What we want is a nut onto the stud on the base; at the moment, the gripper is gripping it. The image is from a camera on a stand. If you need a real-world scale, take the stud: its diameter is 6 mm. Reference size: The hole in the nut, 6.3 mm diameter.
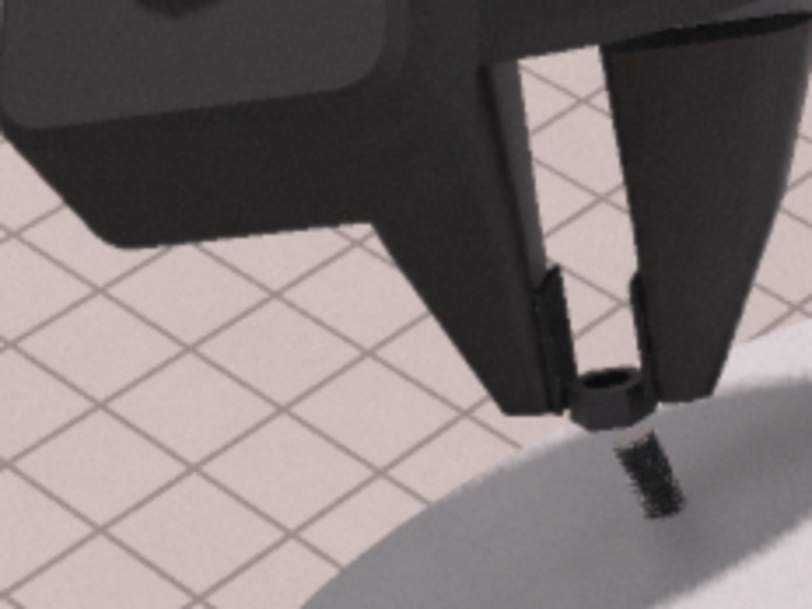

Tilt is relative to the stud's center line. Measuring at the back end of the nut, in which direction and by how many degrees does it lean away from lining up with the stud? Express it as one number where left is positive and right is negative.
-14.7°

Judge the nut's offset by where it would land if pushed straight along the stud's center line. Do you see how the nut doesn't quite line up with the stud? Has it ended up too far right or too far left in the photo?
It's ended up too far left.

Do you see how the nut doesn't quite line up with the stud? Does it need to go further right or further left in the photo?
It needs to go further right.

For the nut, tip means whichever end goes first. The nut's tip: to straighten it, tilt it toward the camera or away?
Toward, by 4.6°.
